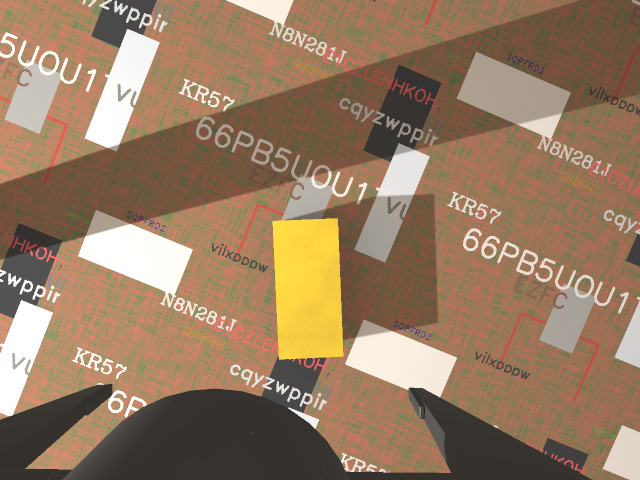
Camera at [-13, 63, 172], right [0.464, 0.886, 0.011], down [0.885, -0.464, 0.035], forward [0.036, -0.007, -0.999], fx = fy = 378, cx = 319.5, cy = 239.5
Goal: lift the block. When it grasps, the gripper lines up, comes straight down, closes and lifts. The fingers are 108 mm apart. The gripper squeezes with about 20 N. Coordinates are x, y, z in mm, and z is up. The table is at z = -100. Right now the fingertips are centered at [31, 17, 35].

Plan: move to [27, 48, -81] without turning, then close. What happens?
It's held firmly, and lifts cleanly.

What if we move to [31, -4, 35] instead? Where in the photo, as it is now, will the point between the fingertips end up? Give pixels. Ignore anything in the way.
[209, 417]

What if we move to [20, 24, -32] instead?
[280, 314]

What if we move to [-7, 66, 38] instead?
[332, 238]

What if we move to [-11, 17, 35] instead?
[206, 289]

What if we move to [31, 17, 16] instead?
[267, 371]

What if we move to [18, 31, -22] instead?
[289, 309]

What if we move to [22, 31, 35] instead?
[283, 351]

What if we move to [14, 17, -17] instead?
[259, 317]
